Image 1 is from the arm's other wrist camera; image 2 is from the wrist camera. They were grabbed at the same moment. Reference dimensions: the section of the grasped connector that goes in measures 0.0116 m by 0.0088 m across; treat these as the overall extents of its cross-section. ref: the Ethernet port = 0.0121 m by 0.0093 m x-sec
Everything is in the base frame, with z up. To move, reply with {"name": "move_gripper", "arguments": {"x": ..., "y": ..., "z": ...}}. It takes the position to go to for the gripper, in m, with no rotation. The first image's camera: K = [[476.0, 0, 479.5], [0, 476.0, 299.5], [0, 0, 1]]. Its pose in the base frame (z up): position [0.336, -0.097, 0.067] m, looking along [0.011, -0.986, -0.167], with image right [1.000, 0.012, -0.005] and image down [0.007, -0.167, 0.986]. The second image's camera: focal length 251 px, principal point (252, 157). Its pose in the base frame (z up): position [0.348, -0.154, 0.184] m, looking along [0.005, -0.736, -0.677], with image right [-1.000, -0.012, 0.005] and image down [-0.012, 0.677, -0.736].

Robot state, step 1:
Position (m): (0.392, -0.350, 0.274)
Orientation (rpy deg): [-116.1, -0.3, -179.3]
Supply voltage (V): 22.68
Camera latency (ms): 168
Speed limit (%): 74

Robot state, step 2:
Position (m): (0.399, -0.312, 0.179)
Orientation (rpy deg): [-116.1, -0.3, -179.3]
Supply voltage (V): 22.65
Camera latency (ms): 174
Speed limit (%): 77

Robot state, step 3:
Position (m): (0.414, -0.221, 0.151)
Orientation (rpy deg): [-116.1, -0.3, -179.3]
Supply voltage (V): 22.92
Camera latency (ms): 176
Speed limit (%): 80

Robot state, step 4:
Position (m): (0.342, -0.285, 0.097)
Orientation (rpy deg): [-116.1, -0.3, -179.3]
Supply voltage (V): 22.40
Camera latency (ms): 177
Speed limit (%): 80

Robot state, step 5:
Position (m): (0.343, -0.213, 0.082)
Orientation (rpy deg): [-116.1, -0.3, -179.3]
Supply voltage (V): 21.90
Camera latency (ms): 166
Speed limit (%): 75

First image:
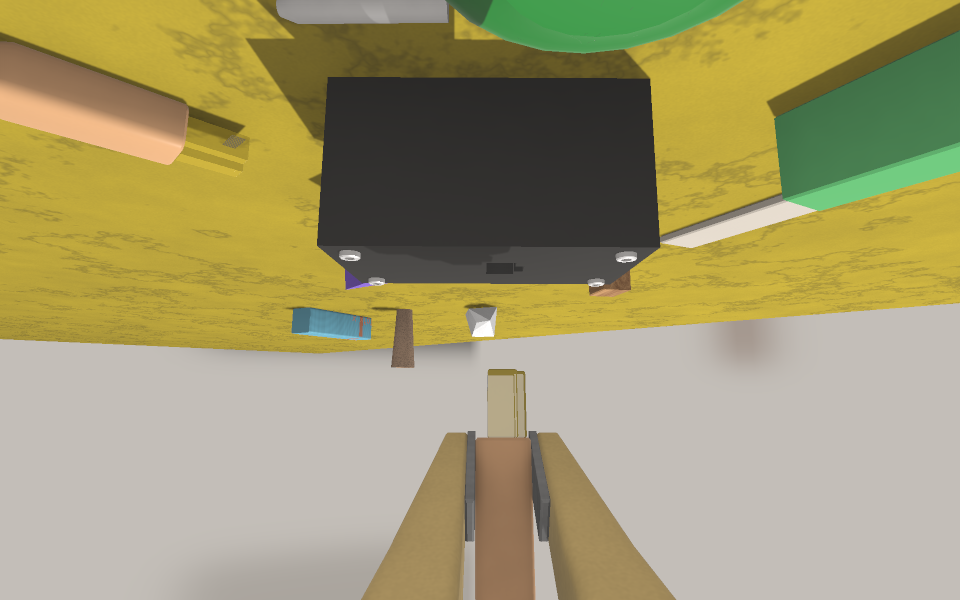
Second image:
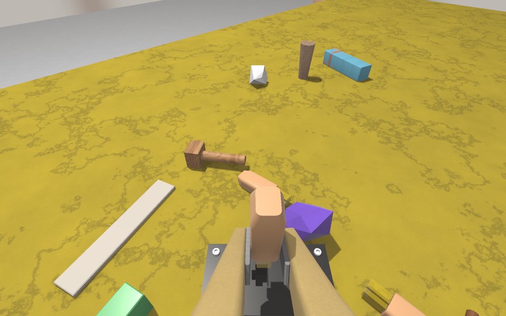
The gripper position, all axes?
(0.343, -0.213, 0.082)

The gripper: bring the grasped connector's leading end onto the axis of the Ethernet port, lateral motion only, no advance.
{"name": "move_gripper", "arguments": {"x": 0.343, "y": -0.214, "z": 0.082}}

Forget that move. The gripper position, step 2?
(0.399, -0.312, 0.179)
